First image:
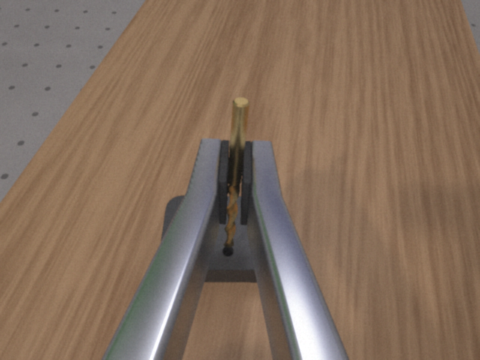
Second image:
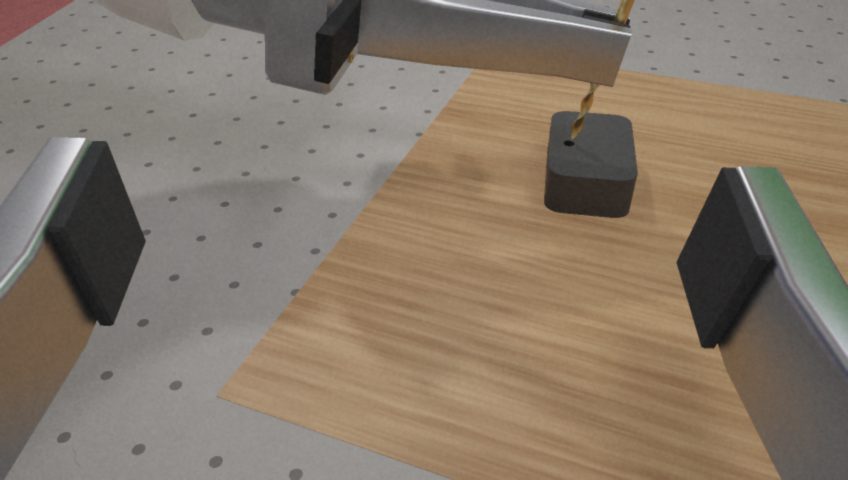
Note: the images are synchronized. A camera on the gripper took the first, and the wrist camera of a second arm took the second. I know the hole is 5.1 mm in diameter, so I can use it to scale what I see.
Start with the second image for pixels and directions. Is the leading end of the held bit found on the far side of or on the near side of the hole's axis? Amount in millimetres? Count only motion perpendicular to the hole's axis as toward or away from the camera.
0.1 mm to the near side

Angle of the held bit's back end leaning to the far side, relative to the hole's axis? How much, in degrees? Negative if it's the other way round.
-1.7

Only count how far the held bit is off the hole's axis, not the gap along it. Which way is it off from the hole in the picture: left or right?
Right

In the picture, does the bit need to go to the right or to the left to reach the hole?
It needs to go to the left.

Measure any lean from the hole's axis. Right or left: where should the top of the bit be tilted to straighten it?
left

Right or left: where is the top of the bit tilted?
right
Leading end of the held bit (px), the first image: (228, 245)
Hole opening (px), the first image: (228, 251)
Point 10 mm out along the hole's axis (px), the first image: (228, 242)
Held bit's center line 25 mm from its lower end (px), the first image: (231, 209)
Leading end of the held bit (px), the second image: (573, 136)
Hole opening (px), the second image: (569, 143)
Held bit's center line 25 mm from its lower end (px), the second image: (592, 87)
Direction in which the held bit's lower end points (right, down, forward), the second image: [-0.18, 0.72, 0.67]
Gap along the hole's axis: 3.8 mm
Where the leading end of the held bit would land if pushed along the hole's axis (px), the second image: (572, 143)
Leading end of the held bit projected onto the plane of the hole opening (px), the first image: (228, 248)

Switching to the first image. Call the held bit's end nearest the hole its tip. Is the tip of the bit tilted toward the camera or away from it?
toward

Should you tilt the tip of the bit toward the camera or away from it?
away
